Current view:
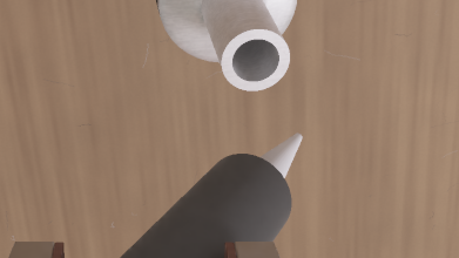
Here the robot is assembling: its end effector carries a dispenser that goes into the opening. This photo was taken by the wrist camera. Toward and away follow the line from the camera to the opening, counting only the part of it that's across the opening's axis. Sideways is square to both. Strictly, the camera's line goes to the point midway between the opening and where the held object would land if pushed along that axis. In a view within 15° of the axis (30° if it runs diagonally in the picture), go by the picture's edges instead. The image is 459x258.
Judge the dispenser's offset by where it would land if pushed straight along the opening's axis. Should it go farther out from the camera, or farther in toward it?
Farther in toward the camera, 9 mm.

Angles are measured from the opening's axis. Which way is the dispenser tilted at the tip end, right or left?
Right

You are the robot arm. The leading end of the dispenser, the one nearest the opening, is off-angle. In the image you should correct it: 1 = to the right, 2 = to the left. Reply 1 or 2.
2

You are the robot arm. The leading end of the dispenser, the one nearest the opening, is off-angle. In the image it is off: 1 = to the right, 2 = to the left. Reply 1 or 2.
1

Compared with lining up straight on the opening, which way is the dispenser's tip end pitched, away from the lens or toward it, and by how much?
Away from the lens, 24°

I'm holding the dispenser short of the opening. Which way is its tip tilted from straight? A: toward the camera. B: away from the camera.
B

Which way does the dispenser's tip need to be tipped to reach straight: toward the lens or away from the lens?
Toward the lens, by 24°.

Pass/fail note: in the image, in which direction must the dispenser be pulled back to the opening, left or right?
Left

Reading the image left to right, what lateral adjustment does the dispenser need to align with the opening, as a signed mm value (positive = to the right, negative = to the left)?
-1 mm
